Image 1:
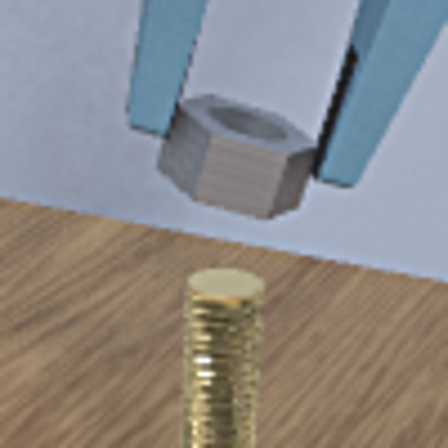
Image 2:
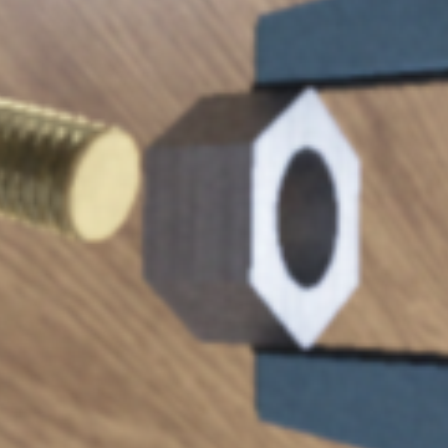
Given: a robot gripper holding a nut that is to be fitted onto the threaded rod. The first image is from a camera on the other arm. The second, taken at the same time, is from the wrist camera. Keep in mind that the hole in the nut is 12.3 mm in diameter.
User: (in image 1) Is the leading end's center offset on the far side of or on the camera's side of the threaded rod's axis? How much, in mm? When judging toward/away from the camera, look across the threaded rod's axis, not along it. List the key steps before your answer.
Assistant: Image 1: leading end at (227, 189), threaded rod at (225, 282)
Image 2: leading end at (198, 218), threaded rod at (106, 186)
Let g be the gap along the axis, d the offset away from image 1's camera, and s the offset to the right in image 1
s ≈ -0.4 mm
In image 1 it looks 13.4 mm out along the axis: 0.93 g + 0.37 d = 13.4
In image 2 it looks 8.5 mm out along the axis: 0.84 g - 0.54 d - 0.02 s = 8.5
Solving: g = 12.8 mm, d = 4.1 mm
Answer: far side, 4.1 mm
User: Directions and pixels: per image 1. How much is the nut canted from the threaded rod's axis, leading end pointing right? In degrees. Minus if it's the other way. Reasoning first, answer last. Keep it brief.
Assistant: Leading end at (227, 189)
10 mm back along its center line: (247, 124)
If it were straight, that would be at (230, 122)
The difference has a component of 16.9 px right
At about 6.89 px/mm, that's 16.9 / 6.89 = 2.5 mm
Its rear end leans asin(2.5 / 10) = 14° that way, so its leading end points left
Answer: -14
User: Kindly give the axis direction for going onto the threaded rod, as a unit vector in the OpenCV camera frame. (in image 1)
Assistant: [-0.05, 0.84, 0.54]
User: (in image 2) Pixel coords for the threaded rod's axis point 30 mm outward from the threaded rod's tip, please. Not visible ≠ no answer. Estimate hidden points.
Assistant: (406, 268)
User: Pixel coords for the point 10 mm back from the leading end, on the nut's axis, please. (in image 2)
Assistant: (306, 218)
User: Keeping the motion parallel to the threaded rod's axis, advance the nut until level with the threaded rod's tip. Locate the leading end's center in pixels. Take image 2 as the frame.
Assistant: (81, 186)
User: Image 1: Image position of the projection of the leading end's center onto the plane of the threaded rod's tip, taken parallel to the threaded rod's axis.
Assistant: (223, 271)
